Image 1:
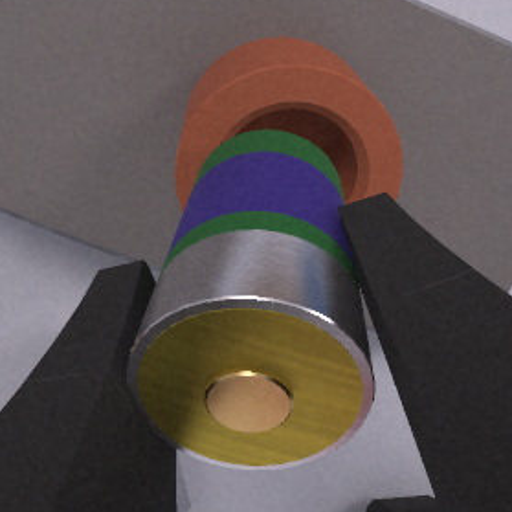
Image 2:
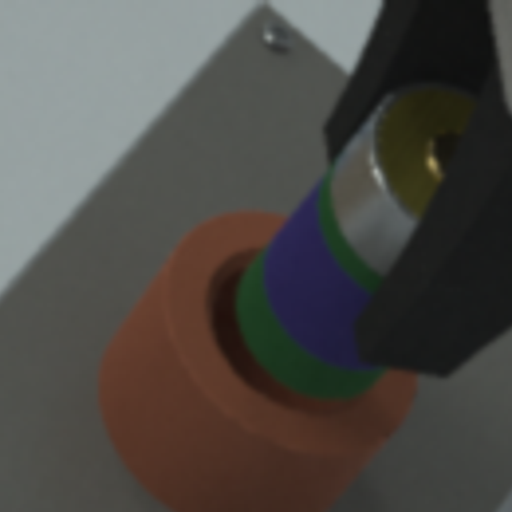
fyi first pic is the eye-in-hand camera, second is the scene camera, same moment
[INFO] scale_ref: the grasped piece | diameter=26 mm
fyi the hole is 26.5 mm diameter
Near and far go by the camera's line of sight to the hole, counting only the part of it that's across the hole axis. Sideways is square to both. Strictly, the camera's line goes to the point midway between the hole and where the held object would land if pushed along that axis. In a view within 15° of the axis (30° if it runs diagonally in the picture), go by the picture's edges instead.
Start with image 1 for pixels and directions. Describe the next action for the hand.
Tilt the grasped piece's rear end 6° right, pivoting on its tip. Shift the grasped piece 4.8 mm right and 1.0 mm farther from the camera. Then push it straight in.
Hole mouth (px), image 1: (291, 177)
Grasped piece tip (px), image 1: (268, 198)
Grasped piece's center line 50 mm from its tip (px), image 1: (249, 397)
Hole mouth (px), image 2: (294, 330)
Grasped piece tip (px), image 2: (313, 324)
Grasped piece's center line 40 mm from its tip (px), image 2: (424, 198)
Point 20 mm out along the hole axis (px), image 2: (349, 260)
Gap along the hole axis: 8.9 mm
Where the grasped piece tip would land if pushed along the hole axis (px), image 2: (289, 355)
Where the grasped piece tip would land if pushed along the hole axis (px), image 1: (265, 178)
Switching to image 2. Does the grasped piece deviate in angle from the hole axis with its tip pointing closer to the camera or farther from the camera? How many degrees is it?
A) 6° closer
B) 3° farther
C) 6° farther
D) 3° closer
C
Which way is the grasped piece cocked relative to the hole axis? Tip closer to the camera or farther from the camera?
Farther
